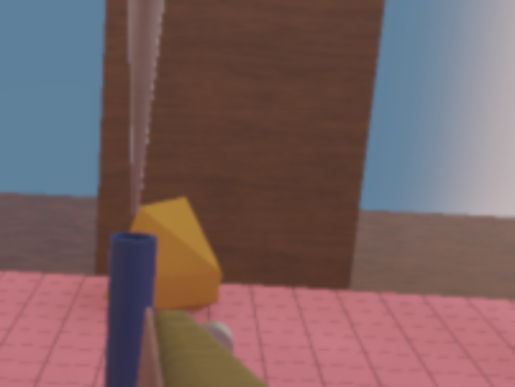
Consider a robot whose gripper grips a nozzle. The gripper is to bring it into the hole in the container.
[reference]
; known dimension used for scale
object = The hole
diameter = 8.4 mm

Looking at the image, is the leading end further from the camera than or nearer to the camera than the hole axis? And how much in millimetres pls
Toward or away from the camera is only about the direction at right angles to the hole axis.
Unclear from this view: probably between 6.0 mm nearer and 7.0 mm further. A closer look or another angle would help.

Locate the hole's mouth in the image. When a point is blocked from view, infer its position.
(134, 236)

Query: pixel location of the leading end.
(135, 214)

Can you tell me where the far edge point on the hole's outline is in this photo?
(134, 233)

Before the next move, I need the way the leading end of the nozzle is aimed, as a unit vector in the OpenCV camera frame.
[-0.03, 0.94, 0.34]

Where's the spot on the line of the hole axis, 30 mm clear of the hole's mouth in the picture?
(140, 109)

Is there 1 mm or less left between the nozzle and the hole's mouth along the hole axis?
No

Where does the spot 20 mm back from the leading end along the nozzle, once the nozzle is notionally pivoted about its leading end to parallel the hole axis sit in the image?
(139, 129)

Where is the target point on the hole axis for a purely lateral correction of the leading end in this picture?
(135, 214)

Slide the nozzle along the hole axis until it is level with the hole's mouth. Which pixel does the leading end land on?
(134, 236)
